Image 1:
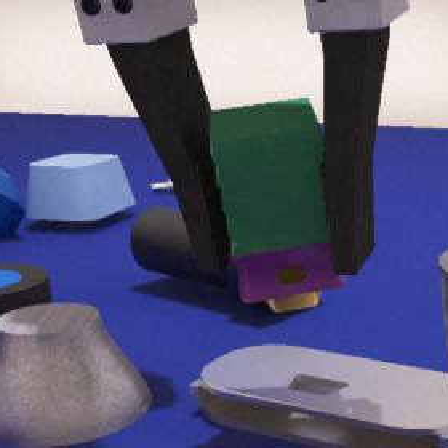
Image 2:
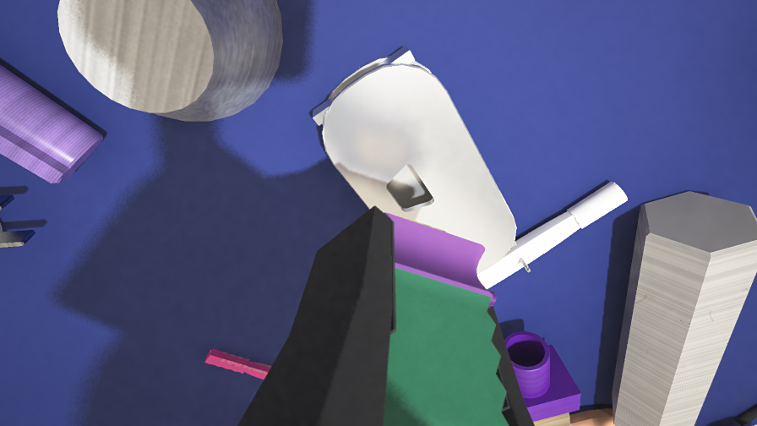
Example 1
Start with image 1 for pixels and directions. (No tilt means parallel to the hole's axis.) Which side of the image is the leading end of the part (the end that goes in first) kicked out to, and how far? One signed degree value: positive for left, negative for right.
-6°

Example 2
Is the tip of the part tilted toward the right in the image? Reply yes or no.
yes

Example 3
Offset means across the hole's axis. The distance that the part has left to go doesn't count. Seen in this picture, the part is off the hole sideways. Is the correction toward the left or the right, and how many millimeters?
Toward the right, 4.7 mm

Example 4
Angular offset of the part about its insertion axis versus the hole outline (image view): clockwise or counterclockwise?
counterclockwise

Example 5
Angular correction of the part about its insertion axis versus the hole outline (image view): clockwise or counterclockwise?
clockwise

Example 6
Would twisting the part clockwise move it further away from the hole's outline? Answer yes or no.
No

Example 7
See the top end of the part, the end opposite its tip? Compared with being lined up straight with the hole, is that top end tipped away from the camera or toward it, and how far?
Toward the camera, 15 degrees.
